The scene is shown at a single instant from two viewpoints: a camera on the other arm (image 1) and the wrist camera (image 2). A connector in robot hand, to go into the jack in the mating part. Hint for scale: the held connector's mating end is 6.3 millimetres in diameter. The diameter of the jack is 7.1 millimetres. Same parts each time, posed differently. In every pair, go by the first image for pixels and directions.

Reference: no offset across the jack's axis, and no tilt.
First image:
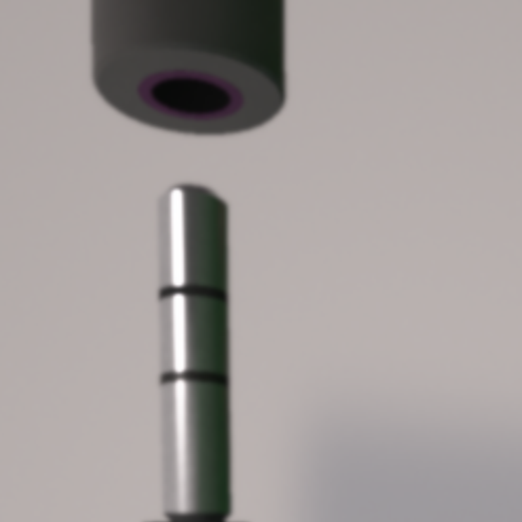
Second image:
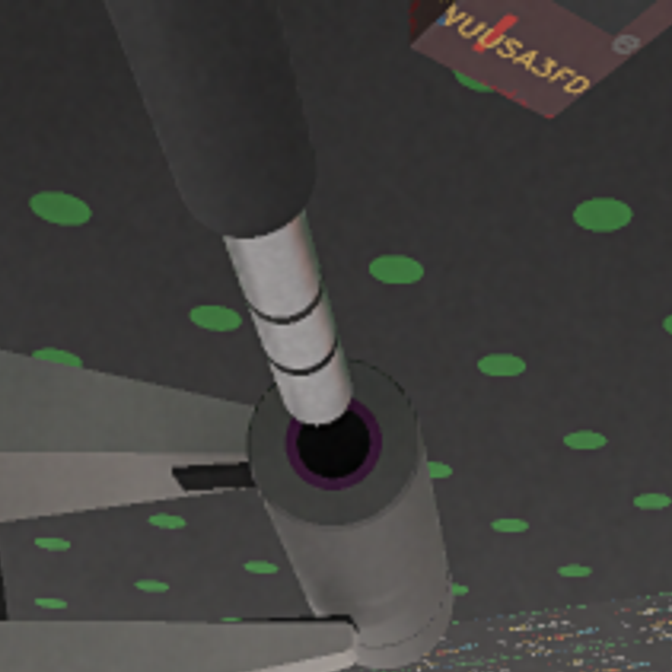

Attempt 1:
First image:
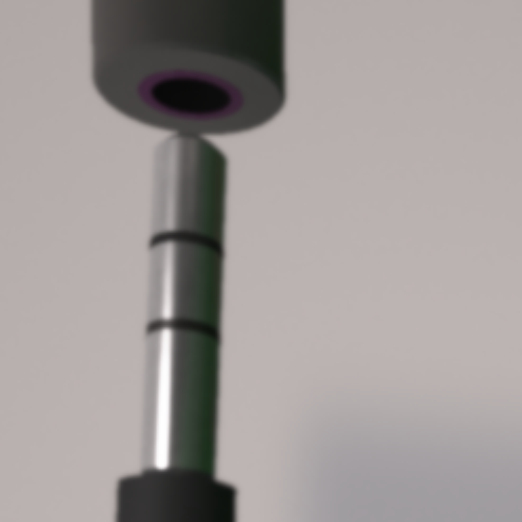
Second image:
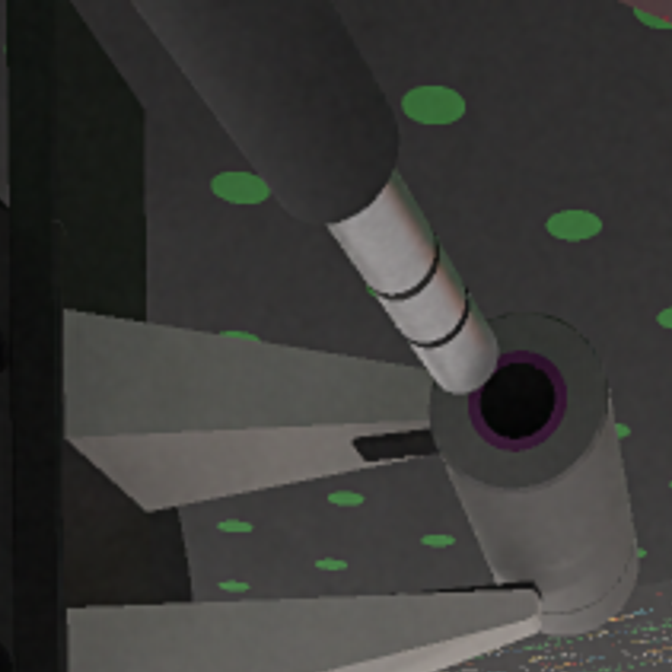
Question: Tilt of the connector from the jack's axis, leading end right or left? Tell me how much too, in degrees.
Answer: Right, 3 degrees

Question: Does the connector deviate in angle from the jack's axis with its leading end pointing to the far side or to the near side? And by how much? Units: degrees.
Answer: Far side, 7 degrees

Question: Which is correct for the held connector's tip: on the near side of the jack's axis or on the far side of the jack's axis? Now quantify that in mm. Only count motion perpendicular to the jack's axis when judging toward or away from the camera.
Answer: Near side, 3.7 mm
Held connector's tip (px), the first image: [191, 147]
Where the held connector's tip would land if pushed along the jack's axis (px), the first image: [190, 76]

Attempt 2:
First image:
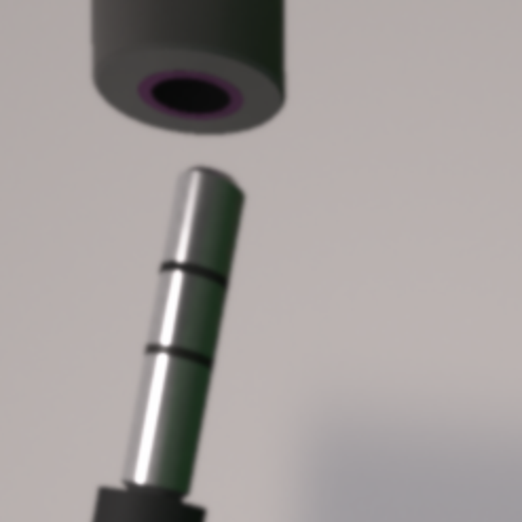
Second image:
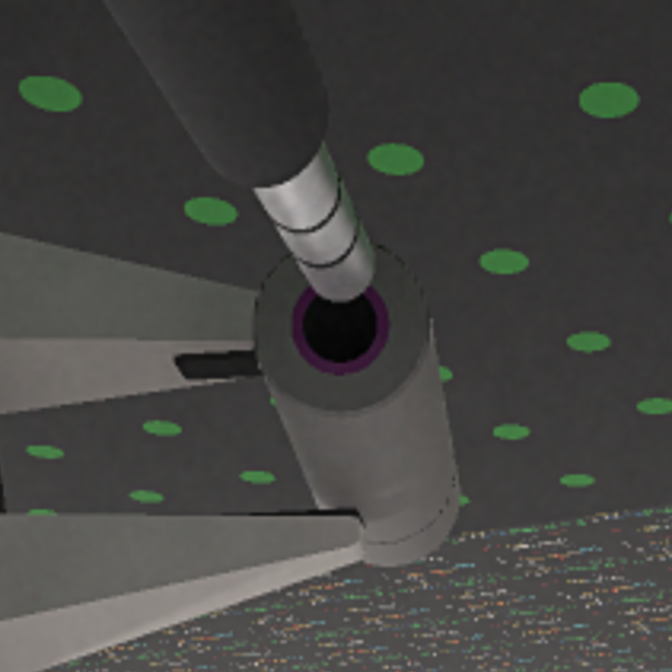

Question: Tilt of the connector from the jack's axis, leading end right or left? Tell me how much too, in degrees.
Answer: Right, 11 degrees

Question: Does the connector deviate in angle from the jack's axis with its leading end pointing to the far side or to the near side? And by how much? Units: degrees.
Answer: 0 degrees

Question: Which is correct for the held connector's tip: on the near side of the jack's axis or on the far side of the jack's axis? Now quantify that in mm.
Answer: Far side, 0.8 mm
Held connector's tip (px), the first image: [213, 177]
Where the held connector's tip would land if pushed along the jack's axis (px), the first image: [212, 102]
